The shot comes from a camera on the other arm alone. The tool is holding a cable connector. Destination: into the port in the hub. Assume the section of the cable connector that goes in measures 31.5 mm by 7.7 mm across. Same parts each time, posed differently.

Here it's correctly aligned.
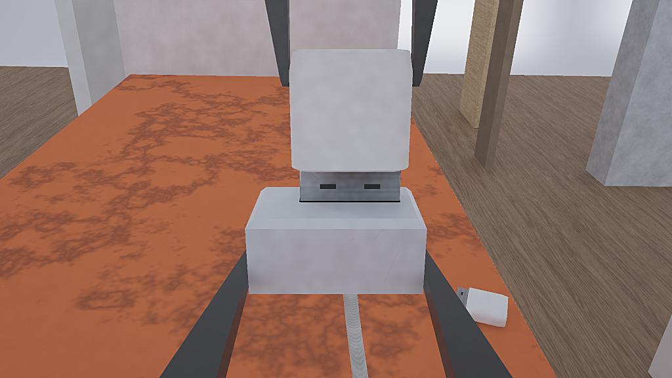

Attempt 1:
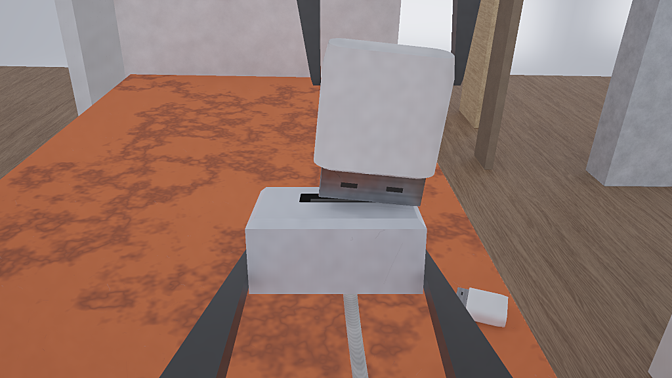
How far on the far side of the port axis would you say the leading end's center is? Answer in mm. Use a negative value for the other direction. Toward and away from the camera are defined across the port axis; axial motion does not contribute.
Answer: -4.4
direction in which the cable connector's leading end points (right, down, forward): [-0.10, 0.89, 0.45]

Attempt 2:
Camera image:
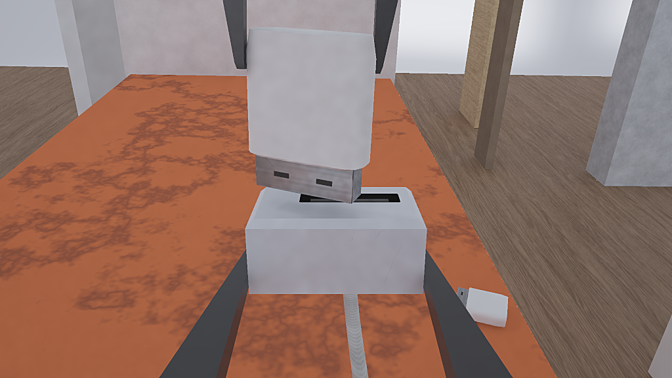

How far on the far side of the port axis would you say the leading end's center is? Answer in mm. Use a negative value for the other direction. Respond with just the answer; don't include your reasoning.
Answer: -9.1
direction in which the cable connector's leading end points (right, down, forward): [-0.03, 0.93, 0.38]

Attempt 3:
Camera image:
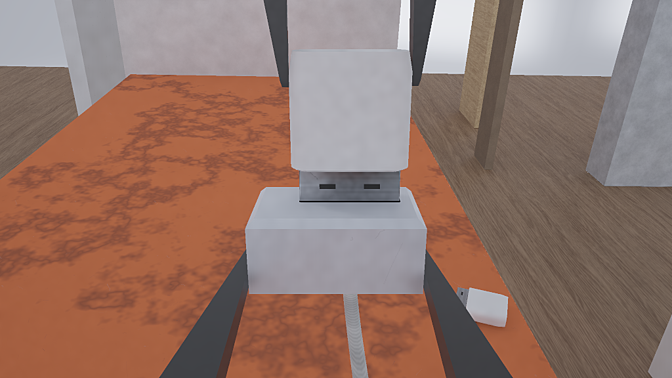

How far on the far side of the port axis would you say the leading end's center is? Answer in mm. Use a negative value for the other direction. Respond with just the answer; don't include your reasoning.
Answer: -0.3
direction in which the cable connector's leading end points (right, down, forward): [0.00, 0.95, 0.32]

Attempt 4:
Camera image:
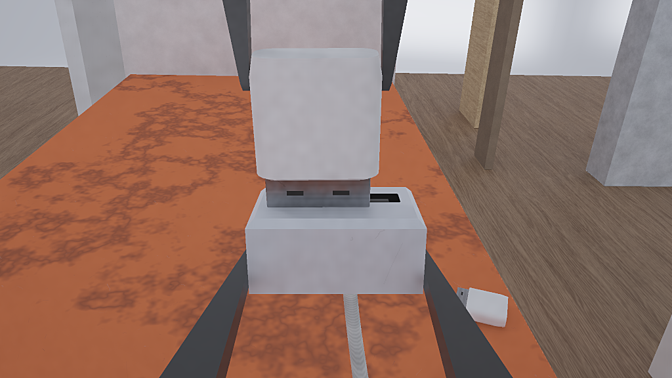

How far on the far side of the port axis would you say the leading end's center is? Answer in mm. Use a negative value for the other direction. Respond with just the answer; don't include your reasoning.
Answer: -5.4
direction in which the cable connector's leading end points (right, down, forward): [0.00, 0.89, 0.45]

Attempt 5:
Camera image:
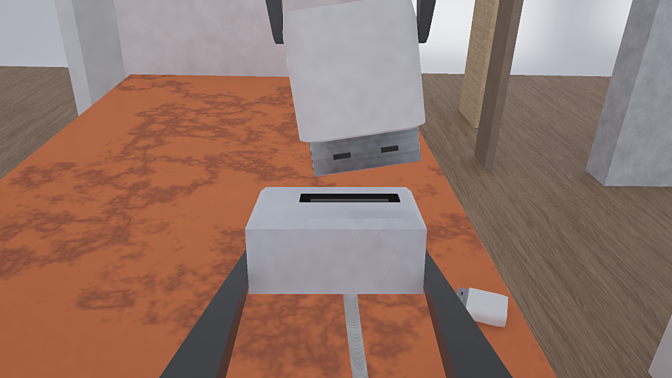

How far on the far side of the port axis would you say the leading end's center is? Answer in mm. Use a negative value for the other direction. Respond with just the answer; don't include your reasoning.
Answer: -8.6
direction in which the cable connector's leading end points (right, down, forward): [0.14, 0.94, 0.31]

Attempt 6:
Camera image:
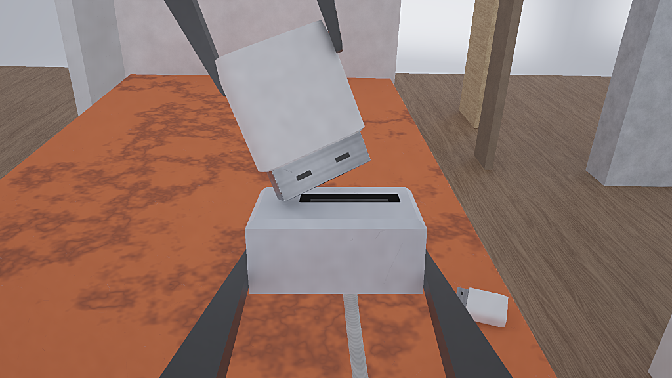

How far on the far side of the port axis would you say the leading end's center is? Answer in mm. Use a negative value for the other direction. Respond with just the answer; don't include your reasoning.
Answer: 0.0
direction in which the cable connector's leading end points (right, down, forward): [0.36, 0.90, 0.23]

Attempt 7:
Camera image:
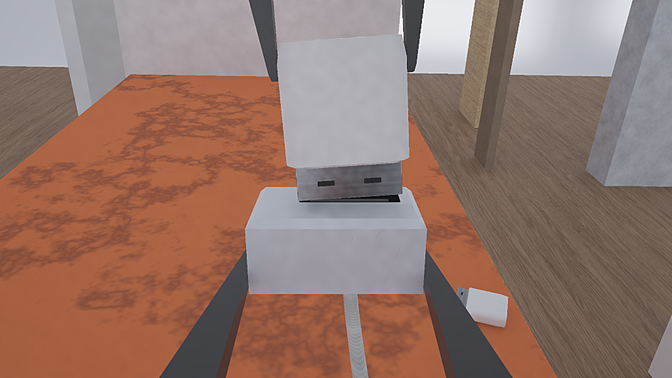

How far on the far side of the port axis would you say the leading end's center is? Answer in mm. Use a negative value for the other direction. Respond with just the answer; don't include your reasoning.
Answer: -7.5
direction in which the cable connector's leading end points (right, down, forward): [0.07, 0.95, 0.29]
